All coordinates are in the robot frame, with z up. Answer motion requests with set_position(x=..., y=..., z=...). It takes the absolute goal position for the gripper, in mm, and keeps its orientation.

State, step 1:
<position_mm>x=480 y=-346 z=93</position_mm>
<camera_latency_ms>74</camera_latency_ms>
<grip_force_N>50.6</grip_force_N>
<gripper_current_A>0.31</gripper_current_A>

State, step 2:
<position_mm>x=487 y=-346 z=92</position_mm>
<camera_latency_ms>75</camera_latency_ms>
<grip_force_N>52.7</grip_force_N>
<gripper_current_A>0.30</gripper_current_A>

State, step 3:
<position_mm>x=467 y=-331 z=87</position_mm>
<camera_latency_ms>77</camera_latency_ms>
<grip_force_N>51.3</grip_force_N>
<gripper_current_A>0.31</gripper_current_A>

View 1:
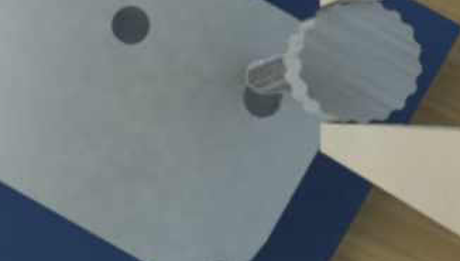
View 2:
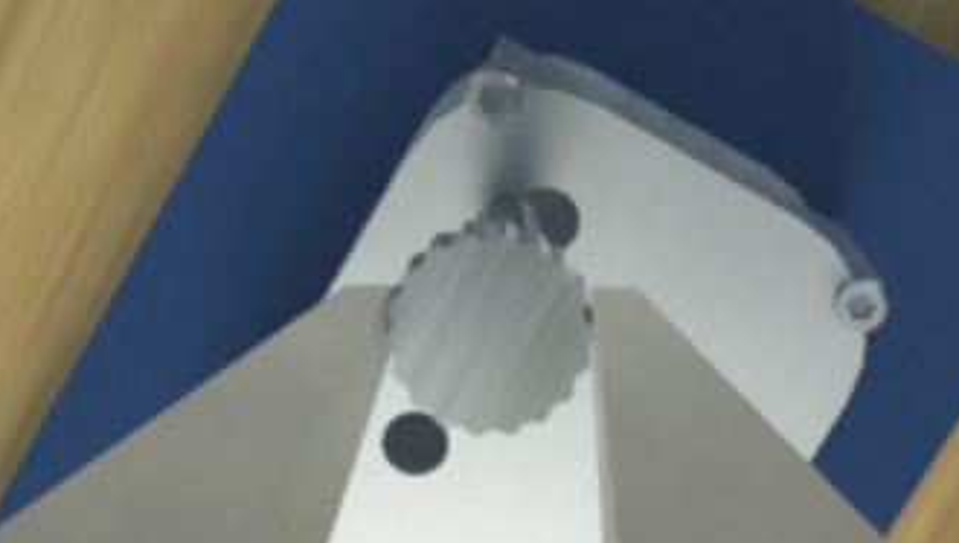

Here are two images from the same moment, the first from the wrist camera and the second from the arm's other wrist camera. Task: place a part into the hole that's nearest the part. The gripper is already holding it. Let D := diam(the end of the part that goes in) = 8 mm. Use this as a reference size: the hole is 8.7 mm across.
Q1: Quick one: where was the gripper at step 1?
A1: x=480 y=-346 z=93
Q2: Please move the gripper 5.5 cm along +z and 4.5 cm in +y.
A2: set_position(x=467, y=-286, z=142)
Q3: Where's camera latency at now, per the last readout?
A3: 77 ms
